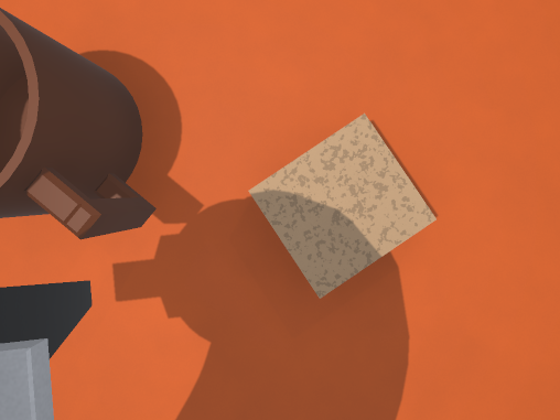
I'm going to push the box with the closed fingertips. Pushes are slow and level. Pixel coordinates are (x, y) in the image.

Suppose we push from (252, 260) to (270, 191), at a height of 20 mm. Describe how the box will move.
It slides, and turns clockwise by about 20° (seen from above).
